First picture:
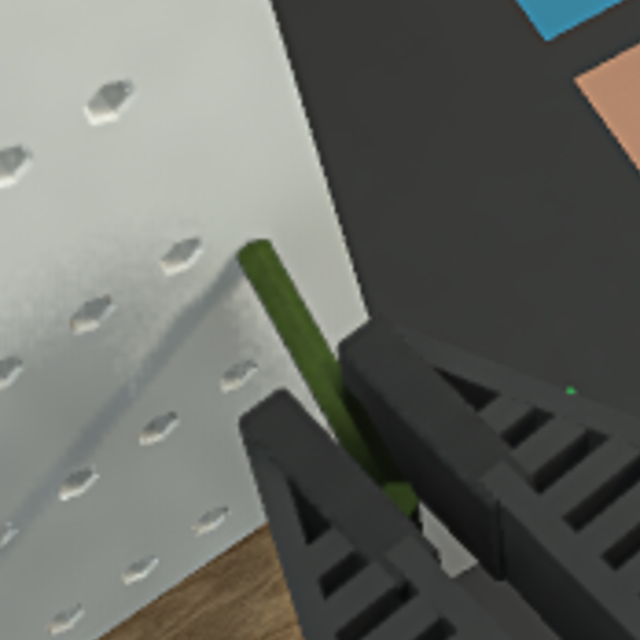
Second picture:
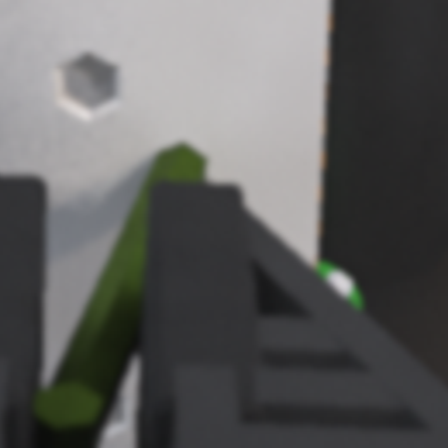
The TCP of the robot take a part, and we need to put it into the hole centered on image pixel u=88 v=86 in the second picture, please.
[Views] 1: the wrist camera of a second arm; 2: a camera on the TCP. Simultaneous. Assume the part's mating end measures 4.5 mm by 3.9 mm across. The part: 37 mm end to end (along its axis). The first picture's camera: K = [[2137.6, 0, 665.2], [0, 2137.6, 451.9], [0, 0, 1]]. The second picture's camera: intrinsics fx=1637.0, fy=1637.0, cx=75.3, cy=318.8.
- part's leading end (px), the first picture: [252, 249]
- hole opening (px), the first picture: [182, 255]
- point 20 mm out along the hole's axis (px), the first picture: [289, 393]
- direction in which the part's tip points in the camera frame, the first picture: [-0.50, -0.80, 0.33]
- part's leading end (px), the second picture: [182, 165]
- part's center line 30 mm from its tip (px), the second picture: [85, 389]
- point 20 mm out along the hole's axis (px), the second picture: [53, 217]
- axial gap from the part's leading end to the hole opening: 0 mm
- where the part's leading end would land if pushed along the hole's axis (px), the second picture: [183, 163]
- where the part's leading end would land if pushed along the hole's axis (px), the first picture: [250, 246]
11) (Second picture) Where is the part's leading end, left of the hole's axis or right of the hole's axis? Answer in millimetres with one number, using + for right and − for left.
8
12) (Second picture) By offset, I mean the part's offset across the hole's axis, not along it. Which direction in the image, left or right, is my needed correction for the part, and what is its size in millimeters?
Left, 8 mm
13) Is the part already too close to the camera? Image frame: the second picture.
No
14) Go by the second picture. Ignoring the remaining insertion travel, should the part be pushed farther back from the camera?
No.
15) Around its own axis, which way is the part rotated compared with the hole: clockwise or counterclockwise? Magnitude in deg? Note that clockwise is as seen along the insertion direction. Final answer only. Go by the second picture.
clockwise, 4°
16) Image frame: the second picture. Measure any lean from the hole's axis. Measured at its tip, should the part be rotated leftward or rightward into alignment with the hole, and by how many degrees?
Leftward, 8°
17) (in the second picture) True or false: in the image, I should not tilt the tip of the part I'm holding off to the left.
False
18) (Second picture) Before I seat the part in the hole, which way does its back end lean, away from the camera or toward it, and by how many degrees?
Away from the camera, by 2 degrees.
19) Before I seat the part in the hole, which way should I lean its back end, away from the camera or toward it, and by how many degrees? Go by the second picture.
Toward the camera, by 2 degrees.
